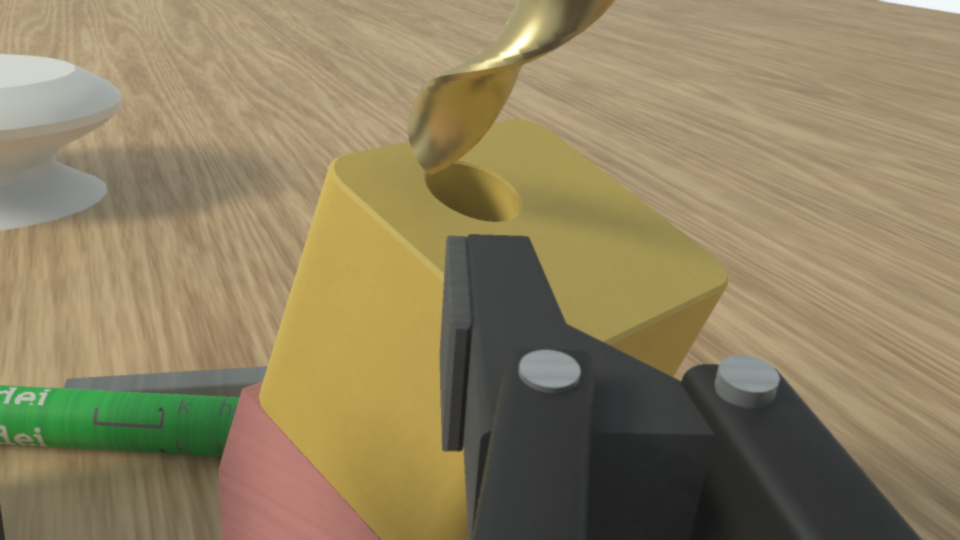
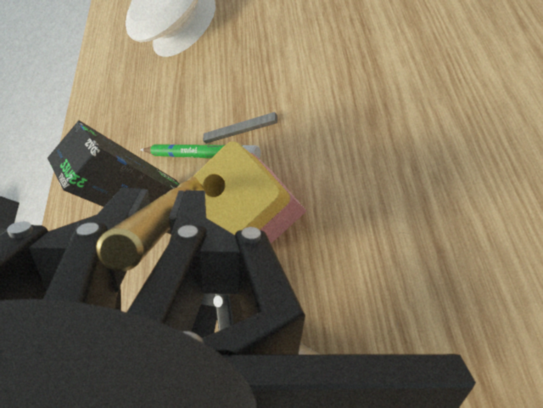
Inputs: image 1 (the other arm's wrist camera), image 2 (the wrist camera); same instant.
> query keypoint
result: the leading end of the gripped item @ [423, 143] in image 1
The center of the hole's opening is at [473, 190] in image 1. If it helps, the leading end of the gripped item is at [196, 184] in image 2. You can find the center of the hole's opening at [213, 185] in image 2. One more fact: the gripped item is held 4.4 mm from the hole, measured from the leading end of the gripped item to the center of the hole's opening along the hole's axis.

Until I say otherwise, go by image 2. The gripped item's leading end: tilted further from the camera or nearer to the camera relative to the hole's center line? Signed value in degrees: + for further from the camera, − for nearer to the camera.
19
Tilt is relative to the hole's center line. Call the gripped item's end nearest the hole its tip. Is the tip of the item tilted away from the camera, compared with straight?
Yes
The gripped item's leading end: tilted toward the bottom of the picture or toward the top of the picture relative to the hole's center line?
Up
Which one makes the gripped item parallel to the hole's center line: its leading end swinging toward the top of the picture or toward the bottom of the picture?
Down
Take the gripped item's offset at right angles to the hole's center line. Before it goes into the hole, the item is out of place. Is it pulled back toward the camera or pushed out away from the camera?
Pushed out
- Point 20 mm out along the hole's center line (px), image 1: [531, 44]
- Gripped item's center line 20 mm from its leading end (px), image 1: [524, 33]
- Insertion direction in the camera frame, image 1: [-0.33, 0.77, 0.55]
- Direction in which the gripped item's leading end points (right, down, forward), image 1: [-0.57, 0.51, 0.65]
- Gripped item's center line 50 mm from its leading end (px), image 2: [175, 202]
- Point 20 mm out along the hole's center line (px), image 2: [197, 180]
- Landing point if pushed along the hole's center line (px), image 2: [199, 185]
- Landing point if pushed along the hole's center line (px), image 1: [412, 174]
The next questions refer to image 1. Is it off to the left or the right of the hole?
left
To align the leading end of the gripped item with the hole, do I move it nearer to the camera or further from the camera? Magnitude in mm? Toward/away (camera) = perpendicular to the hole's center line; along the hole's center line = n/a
Further, 2 mm
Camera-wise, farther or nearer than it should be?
Nearer
